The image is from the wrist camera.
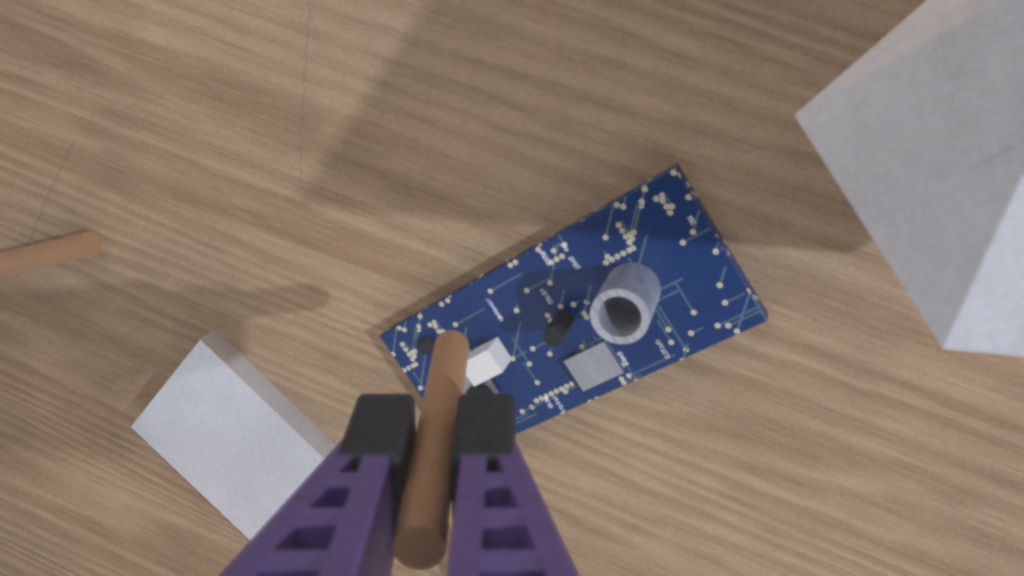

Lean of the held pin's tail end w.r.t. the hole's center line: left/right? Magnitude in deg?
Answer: Right, 17°
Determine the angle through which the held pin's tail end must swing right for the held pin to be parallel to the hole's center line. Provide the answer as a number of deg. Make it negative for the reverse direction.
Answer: -17
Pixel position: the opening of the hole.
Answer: (619,316)
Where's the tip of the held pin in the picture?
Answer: (451,346)
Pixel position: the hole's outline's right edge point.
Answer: (641,319)
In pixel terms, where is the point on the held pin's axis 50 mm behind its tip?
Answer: (421,530)
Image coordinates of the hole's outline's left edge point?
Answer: (597,314)
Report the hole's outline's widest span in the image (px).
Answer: 45 px
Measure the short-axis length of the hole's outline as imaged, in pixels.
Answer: 40 px
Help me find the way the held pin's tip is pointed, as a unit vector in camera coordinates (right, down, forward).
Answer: [0.00, -0.35, 0.94]
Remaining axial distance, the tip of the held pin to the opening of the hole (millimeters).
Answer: 14.7 mm
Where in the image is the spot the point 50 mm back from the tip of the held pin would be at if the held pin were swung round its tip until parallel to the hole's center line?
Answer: (295,528)
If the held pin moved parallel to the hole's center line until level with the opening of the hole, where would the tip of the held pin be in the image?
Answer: (480,312)
